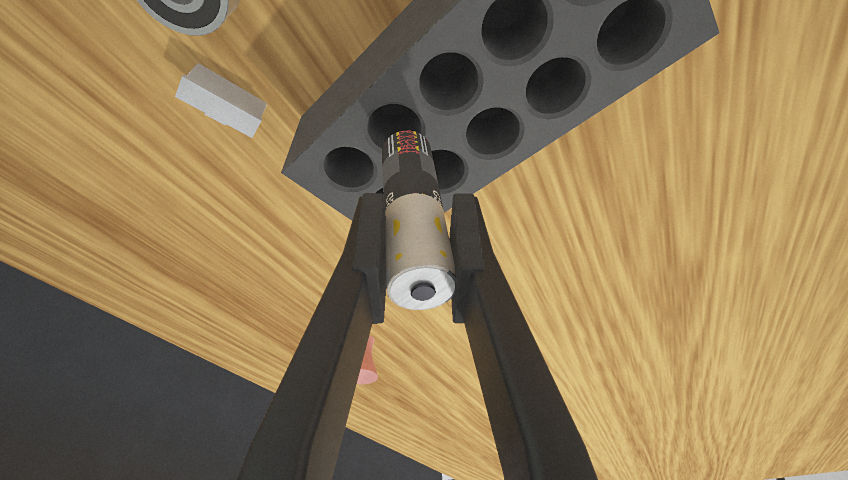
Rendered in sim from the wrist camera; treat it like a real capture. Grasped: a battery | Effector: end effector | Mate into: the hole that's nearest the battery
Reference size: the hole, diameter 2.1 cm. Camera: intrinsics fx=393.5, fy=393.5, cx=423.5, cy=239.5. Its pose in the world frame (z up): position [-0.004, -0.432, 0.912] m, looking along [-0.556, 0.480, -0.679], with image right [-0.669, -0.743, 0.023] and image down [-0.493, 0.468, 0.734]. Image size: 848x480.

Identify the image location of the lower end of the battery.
(406, 152)
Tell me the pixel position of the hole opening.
(394, 131)
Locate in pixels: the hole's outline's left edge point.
(367, 129)
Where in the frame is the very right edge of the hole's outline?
(421, 132)
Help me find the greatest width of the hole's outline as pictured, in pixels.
55
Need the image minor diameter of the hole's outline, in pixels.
48
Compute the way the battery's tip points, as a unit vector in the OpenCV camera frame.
[-0.10, -0.70, 0.71]
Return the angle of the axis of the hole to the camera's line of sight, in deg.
32
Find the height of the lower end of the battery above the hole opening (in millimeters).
11
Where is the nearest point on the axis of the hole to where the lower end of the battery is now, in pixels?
(393, 146)
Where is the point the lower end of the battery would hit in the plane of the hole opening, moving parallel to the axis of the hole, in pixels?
(406, 136)
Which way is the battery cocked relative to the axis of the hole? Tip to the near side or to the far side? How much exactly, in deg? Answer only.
3° to the far side
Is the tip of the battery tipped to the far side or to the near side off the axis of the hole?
Far side
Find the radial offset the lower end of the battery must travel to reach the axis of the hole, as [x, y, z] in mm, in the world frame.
[4.9, 1.8, 0.0]
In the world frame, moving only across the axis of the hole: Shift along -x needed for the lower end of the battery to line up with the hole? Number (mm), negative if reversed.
-5
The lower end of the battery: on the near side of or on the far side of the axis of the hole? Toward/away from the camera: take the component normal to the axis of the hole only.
Far side
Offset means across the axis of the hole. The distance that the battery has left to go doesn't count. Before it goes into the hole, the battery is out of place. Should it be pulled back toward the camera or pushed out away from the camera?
Pulled back
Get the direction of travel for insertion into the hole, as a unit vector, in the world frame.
[0.00, 0.00, -1.00]
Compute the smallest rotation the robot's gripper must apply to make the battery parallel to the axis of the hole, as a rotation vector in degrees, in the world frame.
[-5, 1, 0]
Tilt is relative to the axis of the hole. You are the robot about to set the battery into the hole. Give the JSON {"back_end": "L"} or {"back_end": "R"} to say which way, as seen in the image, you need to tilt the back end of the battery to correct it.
{"back_end": "L"}
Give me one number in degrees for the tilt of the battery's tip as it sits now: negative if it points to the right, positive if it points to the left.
+4°
